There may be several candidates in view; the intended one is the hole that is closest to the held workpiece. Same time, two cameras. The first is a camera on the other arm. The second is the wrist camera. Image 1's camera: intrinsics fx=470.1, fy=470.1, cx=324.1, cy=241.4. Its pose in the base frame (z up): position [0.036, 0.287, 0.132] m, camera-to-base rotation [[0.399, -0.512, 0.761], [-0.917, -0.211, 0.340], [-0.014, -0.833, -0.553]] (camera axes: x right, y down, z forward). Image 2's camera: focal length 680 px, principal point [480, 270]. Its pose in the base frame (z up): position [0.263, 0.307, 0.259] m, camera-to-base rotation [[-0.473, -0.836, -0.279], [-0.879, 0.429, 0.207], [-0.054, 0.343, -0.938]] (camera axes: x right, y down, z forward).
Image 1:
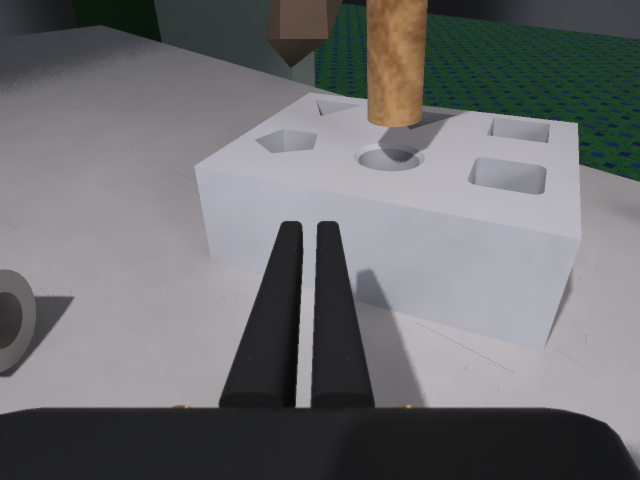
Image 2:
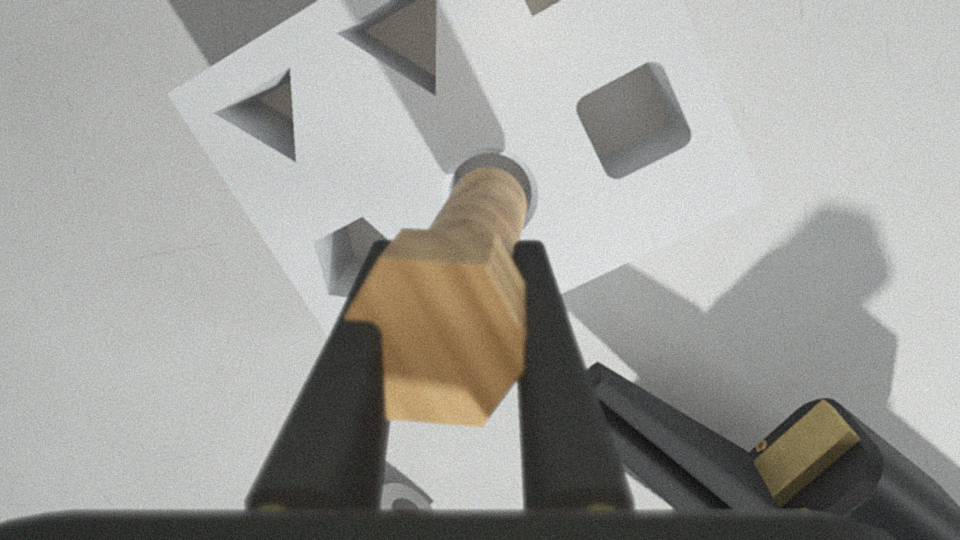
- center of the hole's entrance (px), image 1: [388, 156]
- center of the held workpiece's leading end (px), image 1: [394, 118]
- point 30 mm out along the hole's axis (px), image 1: [393, 85]
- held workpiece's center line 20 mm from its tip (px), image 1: [395, 68]
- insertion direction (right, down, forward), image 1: [0.01, 0.83, 0.55]
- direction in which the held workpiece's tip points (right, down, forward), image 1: [0.05, 0.85, 0.52]
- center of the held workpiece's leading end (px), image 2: [488, 204]
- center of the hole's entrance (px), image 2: [489, 195]
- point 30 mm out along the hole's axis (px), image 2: [485, 222]
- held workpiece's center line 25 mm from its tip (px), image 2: [478, 229]
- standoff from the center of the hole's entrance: 16 mm
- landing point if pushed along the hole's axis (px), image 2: [490, 191]
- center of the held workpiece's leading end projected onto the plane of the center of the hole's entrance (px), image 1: [391, 155]

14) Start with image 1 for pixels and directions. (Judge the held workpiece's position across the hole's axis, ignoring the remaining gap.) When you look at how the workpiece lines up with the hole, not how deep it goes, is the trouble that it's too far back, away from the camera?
Yes

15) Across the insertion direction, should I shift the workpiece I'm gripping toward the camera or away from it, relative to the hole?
I should shift it toward the camera.

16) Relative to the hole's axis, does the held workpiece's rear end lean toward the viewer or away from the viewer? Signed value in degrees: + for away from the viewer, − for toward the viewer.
2

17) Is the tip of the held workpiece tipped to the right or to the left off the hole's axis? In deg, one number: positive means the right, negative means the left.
3

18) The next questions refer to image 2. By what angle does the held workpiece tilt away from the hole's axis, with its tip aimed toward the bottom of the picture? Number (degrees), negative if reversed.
0

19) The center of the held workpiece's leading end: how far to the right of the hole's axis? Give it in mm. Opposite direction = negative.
0
